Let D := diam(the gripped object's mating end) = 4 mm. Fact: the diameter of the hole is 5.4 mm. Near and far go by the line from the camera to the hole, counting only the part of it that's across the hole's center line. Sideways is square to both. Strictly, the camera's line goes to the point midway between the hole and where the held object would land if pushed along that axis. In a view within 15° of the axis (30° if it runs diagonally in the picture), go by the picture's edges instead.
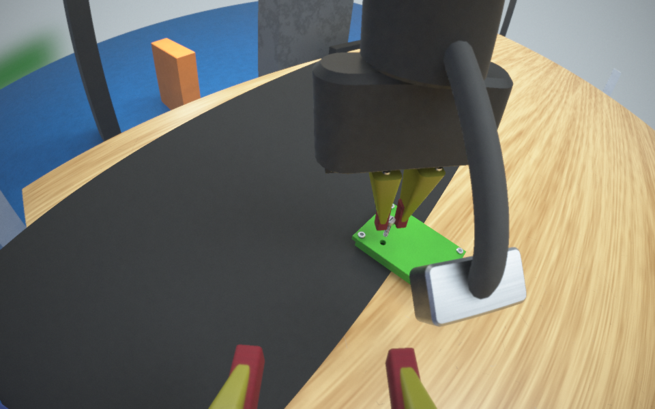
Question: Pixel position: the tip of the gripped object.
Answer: [385, 235]
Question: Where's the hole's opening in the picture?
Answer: [382, 242]
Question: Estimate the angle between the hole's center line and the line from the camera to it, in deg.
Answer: 39.4
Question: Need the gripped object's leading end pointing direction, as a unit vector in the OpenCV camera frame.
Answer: [-0.07, 0.66, 0.75]
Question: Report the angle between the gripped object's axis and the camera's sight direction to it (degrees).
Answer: 38.3
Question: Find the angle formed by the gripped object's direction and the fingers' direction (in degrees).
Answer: 4.2
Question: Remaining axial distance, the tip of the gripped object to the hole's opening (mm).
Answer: 10 mm
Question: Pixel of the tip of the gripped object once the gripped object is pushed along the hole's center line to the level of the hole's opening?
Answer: [382, 242]
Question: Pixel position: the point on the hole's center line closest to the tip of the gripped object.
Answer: [385, 235]
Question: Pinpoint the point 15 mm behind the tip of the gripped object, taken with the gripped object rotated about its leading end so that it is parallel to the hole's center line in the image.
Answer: [389, 223]
